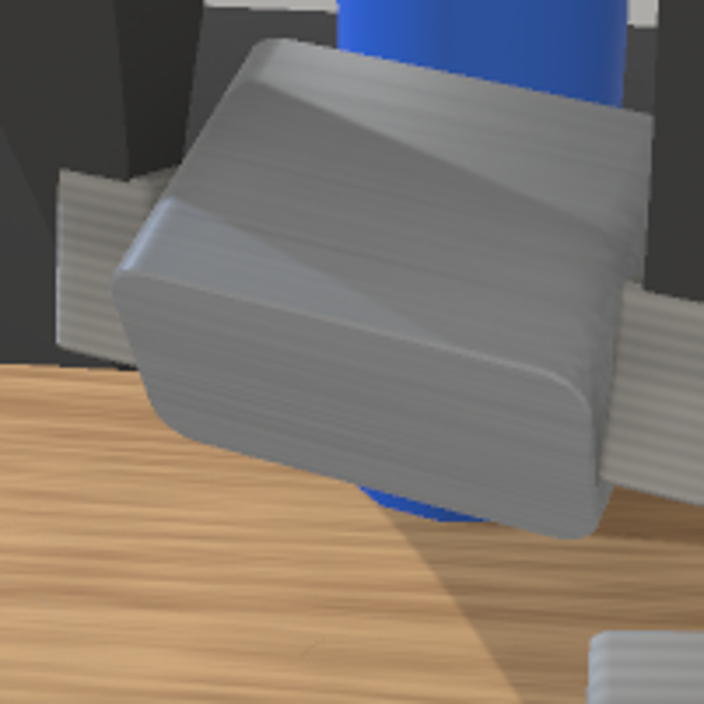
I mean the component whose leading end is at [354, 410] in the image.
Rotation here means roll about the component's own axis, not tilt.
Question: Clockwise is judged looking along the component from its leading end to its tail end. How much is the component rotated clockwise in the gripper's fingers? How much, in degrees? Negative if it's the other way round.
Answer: +5
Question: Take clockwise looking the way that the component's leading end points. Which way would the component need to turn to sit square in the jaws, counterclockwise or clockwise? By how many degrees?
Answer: 5° clockwise
